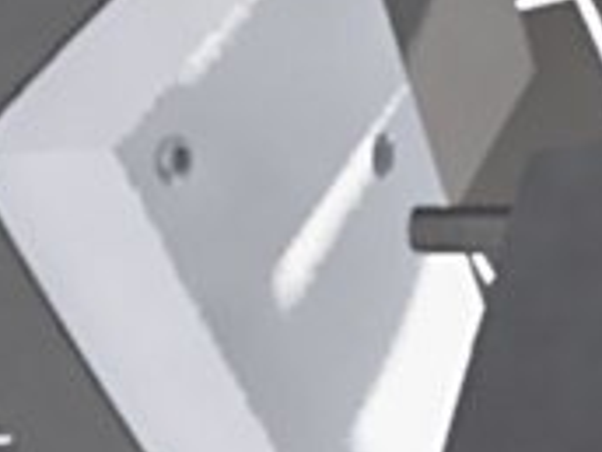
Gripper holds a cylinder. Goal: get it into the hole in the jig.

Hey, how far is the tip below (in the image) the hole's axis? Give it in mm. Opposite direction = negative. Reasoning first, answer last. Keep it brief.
Tip at (415,229), hole at (383,155)
Gap along the axis ≈ 9.9 mm
Pushed straight in, it lands at (338,227)
Its miss has a component of 72.2 px down in the image
Scale that way ≈ 8.58 px/mm
Offset = 72.2 / 8.58 = 8.4 mm
Final answer: 8.4

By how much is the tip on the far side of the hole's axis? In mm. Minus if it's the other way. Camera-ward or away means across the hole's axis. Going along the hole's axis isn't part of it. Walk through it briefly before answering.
Tip at (415,229), hole at (383,155)
Gap along the axis ≈ 9.9 mm
Pushed straight in, it lands at (338,227)
Its miss has a component of 42.3 px closer to the camera
Scale that way ≈ 4.27 px/mm
Offset = 42.3 / 4.27 = 9.9 mm
Final answer: -9.9

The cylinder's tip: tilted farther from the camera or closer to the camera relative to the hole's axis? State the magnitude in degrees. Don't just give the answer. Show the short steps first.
If it were straight, the cylinder would be seen about 62° from end-on
It's seen about 67° from end-on
Its rear end leans 67 - 62 = 5° farther from the camera, so its tip points closer to the camera
Final answer: 5° closer
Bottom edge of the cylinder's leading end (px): (415,254)
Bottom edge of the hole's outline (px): (382,179)
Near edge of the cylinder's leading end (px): (405,230)
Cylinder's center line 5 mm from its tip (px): (458,230)
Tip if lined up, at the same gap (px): (457,156)
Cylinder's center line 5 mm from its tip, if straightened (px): (456,230)
